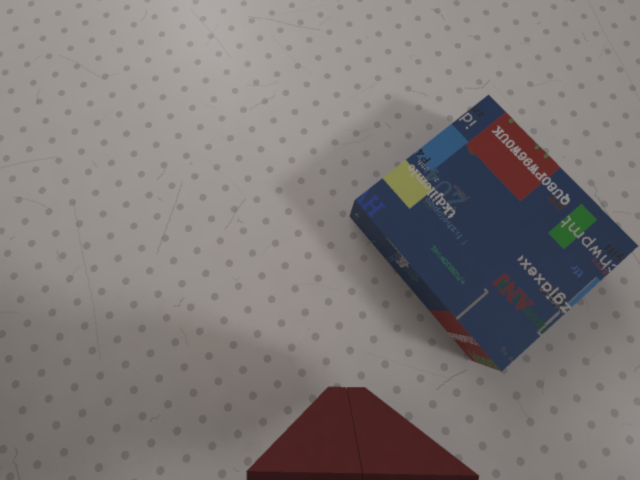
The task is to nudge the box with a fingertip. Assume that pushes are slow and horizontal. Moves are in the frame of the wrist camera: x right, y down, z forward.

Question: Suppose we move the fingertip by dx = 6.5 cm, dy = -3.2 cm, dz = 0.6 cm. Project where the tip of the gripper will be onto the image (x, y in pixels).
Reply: (520, 310)

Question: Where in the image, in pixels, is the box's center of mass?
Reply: (480, 229)

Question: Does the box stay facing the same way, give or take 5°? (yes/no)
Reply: no

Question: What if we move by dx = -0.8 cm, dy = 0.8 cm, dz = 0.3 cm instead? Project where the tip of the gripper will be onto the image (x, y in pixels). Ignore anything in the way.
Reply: (322, 421)

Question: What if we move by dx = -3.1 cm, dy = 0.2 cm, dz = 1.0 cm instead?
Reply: (262, 396)
